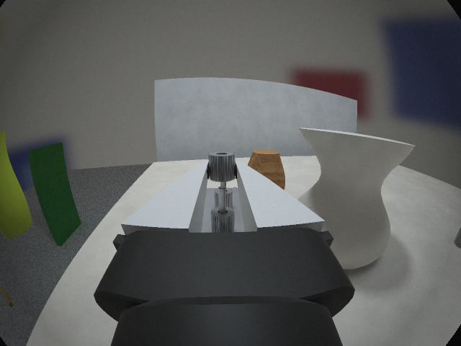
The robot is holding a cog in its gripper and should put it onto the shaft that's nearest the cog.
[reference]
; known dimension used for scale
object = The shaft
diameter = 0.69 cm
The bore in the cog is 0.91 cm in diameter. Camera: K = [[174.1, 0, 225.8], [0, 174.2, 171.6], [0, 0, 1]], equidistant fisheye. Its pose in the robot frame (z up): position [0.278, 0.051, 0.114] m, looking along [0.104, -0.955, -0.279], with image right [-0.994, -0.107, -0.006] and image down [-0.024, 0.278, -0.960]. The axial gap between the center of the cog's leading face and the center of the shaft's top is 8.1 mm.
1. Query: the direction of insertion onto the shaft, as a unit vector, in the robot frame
[0.00, 0.00, -1.00]

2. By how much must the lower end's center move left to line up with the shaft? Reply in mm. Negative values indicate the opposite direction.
0.0

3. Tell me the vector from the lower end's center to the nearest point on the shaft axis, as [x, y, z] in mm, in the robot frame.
[0.0, 0.4, 0.0]

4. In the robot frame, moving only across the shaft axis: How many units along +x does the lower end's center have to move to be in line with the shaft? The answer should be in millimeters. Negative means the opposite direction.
0.0

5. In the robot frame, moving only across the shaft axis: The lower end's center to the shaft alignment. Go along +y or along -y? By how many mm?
Can't tell exactly from this view: somewhere between 4.0 mm -y and 6.0 mm +y. I'd look again from closer, or from another side.

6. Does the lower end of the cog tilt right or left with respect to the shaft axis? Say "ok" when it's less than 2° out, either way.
ok

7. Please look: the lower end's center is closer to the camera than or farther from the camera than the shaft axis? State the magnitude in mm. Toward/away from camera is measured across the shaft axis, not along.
Hard to tell from this view: probably between 2.0 mm closer and 8.0 mm farther. A closer look or another angle would help.

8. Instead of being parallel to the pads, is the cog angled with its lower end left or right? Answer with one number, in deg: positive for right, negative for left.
0

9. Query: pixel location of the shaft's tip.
(222, 187)

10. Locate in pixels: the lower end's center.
(222, 178)

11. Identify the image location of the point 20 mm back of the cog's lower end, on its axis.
(221, 155)

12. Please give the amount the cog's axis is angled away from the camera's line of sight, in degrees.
72°

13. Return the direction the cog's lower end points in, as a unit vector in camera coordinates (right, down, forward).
[0.01, 0.96, 0.27]

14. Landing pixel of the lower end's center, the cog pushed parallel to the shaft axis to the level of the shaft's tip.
(222, 186)
